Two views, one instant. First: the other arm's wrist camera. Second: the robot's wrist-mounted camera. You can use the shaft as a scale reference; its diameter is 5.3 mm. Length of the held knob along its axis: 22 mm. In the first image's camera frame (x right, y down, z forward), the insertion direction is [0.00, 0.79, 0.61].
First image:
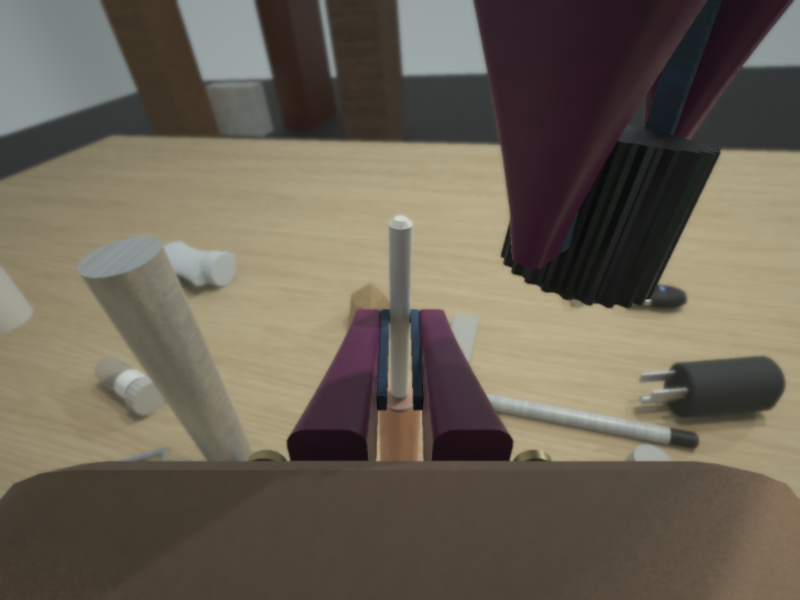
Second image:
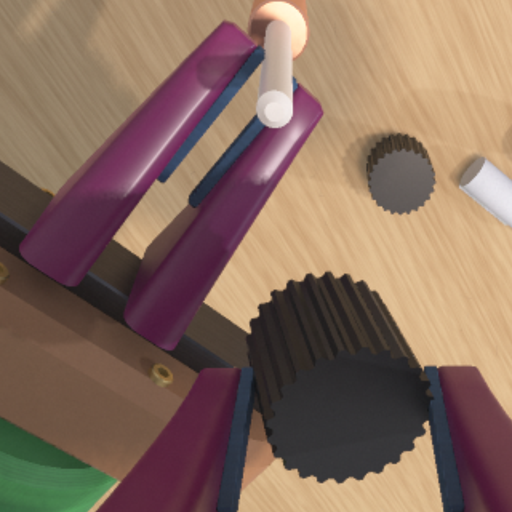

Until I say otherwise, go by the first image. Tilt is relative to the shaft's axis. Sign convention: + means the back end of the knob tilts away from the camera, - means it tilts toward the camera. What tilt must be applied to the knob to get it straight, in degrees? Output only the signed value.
-8

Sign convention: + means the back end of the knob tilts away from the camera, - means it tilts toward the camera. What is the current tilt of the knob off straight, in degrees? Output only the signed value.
+8

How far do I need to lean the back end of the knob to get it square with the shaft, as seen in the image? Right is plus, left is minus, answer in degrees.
-5°

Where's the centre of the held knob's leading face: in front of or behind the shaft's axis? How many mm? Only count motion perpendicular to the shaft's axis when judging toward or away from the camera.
17.0 mm in front

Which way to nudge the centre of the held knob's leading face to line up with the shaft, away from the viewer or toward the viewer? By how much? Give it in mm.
17.0 mm away

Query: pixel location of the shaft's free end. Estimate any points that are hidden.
(400, 218)

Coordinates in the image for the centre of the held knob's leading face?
(573, 269)

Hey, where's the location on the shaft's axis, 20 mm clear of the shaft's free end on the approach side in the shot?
(401, 122)

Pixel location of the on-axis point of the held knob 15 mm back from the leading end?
(605, 182)

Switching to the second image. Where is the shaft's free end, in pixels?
(274, 112)

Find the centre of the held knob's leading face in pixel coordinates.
(319, 337)

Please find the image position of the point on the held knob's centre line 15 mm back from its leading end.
(339, 389)

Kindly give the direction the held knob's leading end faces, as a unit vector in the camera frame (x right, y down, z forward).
[-0.23, -0.55, 0.80]

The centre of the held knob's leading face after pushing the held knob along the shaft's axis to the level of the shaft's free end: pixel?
(318, 329)

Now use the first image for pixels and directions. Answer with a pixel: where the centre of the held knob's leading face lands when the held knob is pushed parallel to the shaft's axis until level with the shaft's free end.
(570, 280)

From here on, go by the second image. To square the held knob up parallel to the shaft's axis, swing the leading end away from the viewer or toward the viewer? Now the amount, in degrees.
0°

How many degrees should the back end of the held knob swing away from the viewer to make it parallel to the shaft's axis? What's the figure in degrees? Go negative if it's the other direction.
0
